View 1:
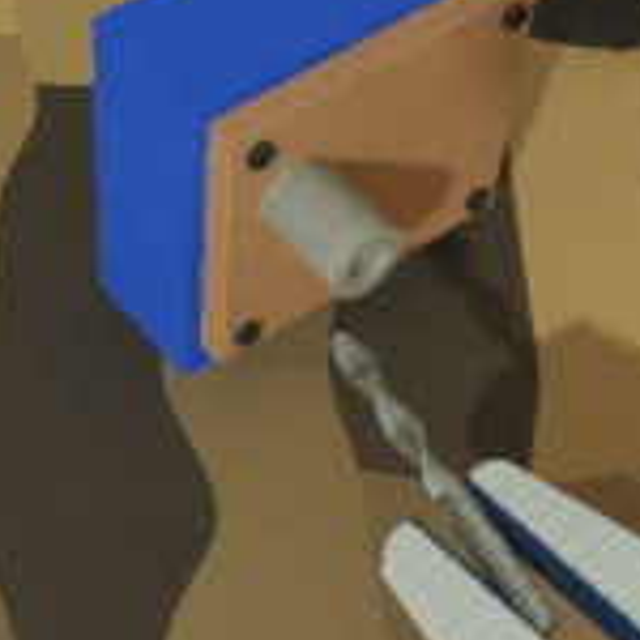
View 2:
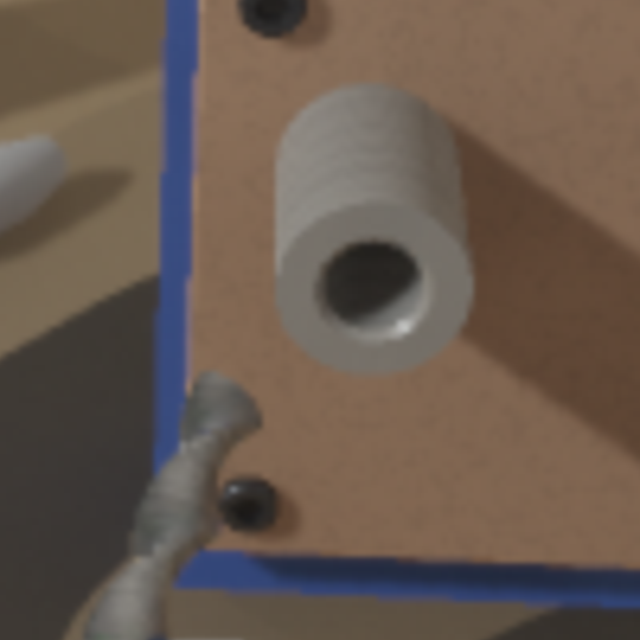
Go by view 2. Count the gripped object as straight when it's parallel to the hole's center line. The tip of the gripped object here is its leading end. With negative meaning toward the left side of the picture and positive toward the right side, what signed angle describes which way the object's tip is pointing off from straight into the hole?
+11°

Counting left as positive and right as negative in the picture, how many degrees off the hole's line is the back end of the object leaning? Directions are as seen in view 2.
11°

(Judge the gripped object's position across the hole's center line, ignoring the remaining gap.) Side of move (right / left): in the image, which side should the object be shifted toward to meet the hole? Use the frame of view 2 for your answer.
Right

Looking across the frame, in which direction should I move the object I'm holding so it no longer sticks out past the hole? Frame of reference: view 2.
To the right.

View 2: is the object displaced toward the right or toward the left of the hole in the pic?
toward the left

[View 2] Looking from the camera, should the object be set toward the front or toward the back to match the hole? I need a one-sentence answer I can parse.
It should be set toward the front.

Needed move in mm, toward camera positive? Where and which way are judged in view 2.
5 mm

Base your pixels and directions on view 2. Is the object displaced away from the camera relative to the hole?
Yes
